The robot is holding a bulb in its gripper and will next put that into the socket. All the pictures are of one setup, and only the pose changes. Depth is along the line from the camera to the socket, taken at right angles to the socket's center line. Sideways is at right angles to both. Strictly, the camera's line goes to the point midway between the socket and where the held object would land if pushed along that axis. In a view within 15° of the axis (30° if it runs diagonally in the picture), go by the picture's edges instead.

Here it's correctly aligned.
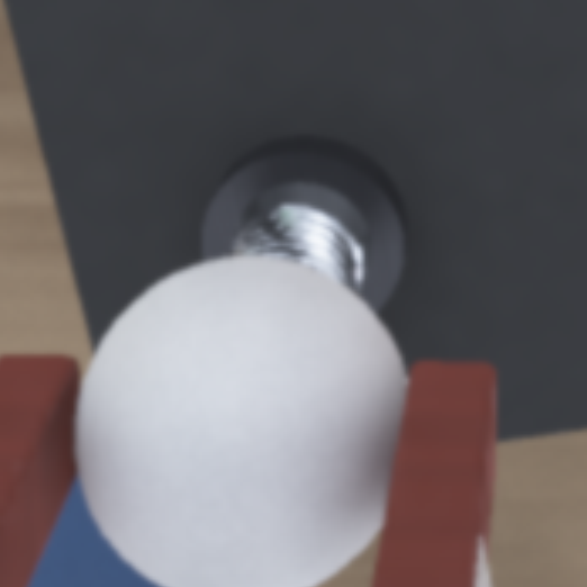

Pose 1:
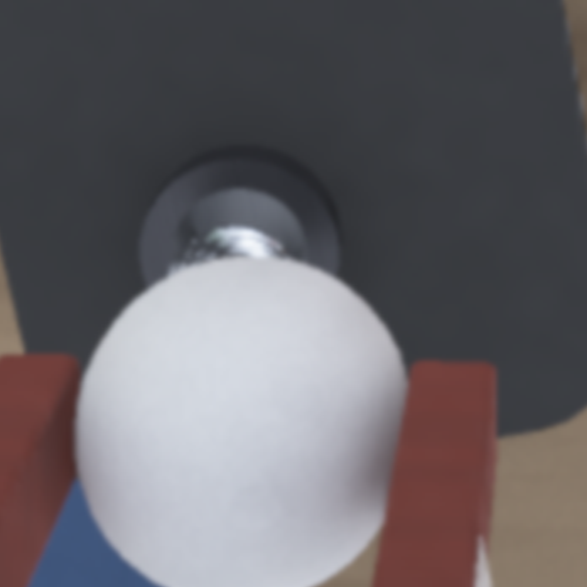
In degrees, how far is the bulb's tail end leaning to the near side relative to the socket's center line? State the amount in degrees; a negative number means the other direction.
+3
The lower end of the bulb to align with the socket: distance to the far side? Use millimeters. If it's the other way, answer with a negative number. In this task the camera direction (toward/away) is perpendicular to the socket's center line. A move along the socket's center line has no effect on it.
0
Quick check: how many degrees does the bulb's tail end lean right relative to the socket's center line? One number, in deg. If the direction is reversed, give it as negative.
+9
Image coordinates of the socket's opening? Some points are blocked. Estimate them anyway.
(239, 253)
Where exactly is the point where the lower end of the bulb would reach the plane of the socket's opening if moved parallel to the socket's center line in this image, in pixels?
(240, 253)

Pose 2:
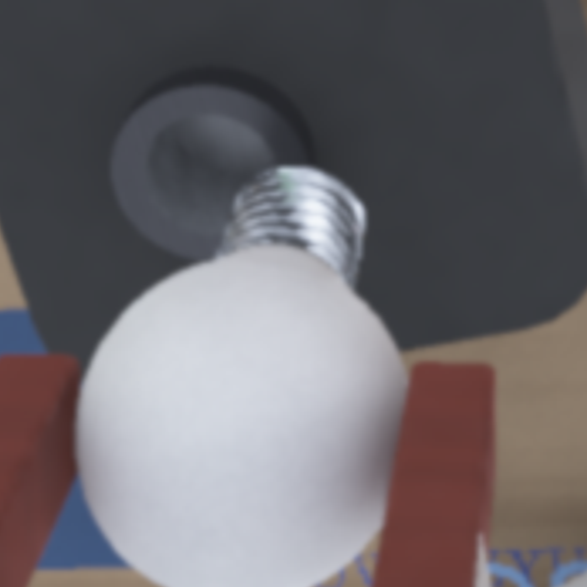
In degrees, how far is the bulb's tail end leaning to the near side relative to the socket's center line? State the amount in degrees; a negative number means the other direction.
-5
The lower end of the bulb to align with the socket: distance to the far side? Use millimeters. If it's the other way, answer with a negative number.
+3
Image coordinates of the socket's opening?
(210, 175)
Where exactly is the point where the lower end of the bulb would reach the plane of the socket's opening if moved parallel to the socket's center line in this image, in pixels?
(311, 172)

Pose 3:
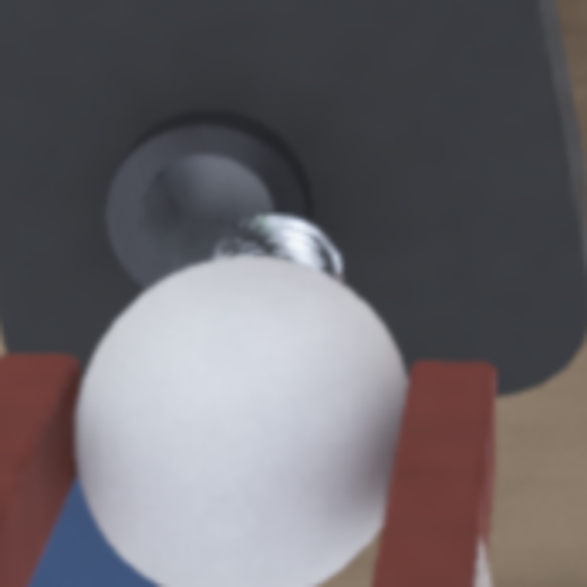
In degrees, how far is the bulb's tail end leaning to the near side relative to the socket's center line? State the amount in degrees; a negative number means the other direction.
+2
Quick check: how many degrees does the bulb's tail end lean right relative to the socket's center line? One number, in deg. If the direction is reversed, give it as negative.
+2
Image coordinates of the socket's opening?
(206, 219)
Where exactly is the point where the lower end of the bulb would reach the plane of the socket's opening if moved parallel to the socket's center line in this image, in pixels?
(284, 241)

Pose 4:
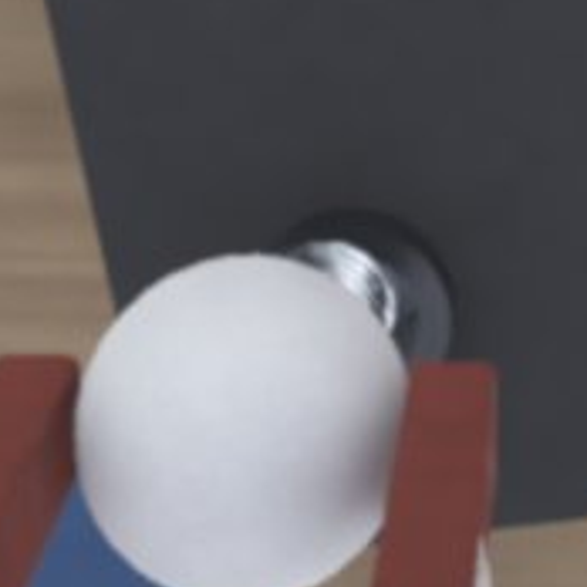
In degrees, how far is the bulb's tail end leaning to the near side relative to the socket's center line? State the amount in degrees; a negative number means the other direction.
+3
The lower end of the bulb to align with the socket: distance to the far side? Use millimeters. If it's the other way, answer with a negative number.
+2
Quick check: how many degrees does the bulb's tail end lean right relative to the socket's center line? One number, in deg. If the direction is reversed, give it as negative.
-6
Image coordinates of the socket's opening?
(350, 319)
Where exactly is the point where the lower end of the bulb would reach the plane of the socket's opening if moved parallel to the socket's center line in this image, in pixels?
(336, 291)

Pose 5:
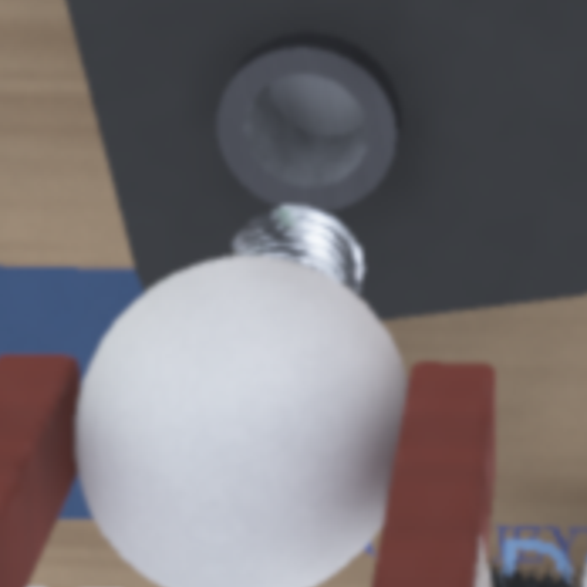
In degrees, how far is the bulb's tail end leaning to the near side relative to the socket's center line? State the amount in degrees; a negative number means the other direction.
+3
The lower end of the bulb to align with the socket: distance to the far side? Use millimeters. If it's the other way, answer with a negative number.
+2
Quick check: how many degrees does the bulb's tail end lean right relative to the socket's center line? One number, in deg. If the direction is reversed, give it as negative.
+1
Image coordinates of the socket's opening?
(306, 131)
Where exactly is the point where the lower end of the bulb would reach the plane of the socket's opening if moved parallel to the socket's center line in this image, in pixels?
(345, 130)

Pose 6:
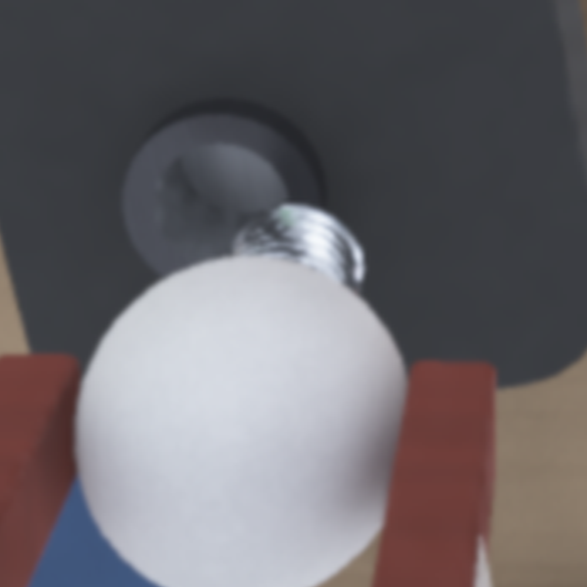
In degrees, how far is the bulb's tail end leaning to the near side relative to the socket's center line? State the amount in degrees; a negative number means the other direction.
0
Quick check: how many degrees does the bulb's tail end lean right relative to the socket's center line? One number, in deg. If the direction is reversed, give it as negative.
0
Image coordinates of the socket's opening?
(221, 207)
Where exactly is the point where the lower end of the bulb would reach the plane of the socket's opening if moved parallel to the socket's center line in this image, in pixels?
(308, 227)

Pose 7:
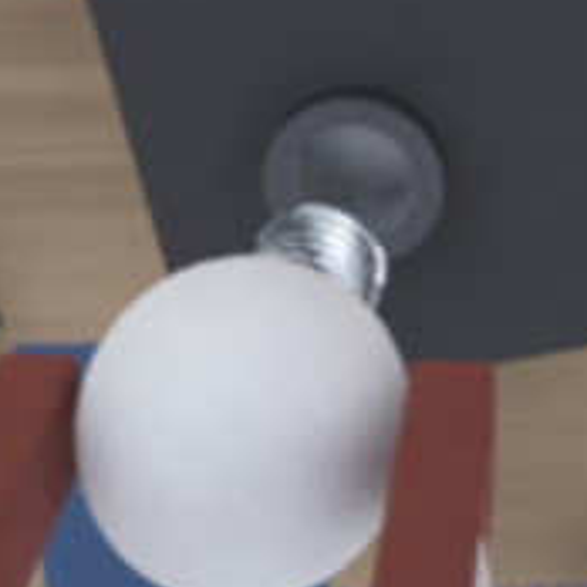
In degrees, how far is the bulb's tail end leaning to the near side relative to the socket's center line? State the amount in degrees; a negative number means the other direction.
-1
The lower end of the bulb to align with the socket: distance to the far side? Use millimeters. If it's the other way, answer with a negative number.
+4
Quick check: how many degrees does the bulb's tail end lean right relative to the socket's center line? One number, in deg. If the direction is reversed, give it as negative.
-3
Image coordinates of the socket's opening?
(353, 183)
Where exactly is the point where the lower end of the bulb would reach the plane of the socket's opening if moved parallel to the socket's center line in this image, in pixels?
(359, 148)
